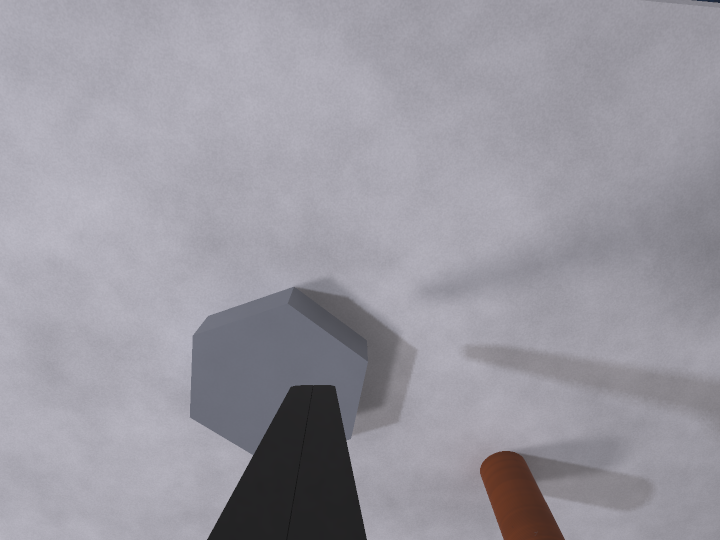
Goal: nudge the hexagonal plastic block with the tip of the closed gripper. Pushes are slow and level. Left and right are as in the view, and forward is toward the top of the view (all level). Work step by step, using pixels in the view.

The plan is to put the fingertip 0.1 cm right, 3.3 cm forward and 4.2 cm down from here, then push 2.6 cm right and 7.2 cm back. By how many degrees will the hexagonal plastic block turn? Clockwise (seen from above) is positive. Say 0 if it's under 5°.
Center of mass: [280, 378]
Path: [323, 254] to [385, 404]
Looking along the push, its line passes 3.9 cm left of the center of mass.
Pushing on the left turns it clockwise.
Answer: 23
